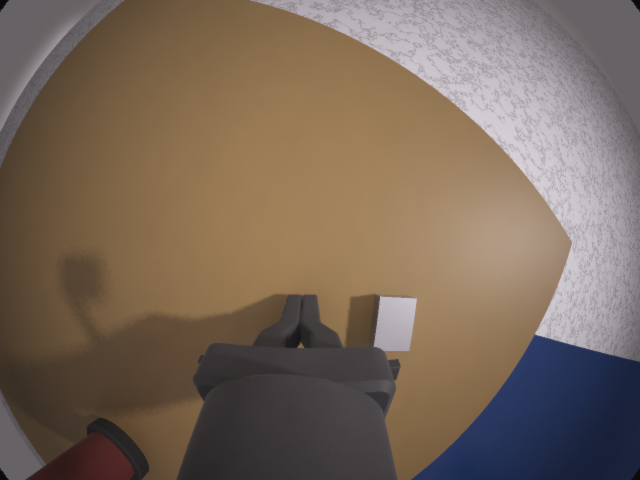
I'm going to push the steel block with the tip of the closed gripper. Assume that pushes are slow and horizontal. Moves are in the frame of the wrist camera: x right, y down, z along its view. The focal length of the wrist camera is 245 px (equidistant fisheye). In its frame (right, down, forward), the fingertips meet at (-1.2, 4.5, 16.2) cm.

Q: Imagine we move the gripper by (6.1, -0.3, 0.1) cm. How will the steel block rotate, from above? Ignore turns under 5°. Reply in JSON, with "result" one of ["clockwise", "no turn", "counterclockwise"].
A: {"result": "clockwise"}

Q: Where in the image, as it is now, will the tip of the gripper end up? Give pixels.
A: (391, 300)

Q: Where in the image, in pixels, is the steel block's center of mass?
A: (392, 322)
